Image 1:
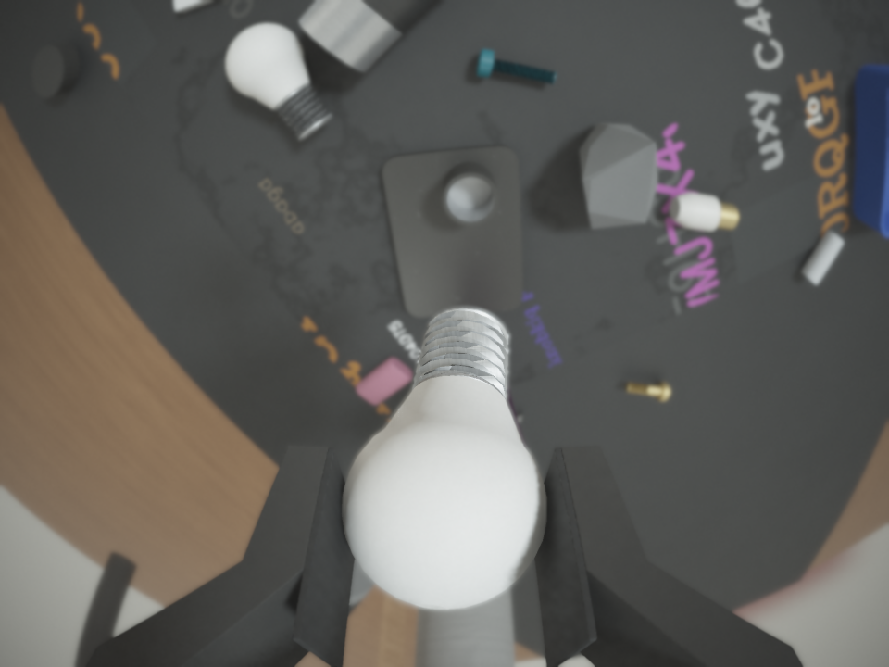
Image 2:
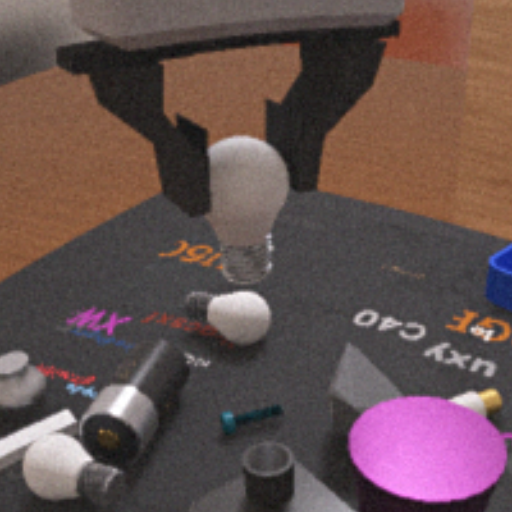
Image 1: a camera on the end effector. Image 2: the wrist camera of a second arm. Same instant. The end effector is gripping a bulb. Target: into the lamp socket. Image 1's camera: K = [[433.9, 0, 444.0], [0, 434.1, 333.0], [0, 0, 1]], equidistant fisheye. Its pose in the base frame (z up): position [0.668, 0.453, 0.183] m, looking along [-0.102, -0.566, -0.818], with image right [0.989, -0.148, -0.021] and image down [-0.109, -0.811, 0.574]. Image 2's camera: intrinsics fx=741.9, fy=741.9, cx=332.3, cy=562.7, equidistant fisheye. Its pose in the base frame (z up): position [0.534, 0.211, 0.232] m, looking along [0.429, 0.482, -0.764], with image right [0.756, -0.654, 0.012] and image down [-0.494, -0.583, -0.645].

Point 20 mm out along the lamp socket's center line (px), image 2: [265, 421]
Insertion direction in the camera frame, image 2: [-0.01, 0.64, 0.76]
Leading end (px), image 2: [246, 270]
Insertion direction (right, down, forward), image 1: [0.02, -0.57, 0.82]
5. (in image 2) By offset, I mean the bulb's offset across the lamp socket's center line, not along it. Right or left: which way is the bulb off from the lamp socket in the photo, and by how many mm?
Left, 3 mm
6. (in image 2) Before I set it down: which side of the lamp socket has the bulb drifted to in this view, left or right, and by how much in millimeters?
Left, 3 millimeters
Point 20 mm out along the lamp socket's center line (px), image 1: [473, 217]
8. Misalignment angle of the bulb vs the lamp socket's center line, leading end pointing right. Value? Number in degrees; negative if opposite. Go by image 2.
1
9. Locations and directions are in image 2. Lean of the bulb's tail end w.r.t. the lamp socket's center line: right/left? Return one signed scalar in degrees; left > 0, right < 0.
1
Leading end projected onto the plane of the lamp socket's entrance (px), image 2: [260, 461]
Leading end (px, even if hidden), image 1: [466, 336]
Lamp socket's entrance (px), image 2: [267, 458]
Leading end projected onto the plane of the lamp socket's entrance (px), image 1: [461, 199]
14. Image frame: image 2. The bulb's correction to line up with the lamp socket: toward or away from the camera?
Away
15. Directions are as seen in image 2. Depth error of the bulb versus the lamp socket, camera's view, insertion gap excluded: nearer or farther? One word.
nearer
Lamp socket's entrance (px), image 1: [470, 199]
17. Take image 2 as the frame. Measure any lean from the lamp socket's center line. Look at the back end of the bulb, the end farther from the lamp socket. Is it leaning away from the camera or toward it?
Toward it
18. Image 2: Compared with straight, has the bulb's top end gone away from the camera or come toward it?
Toward
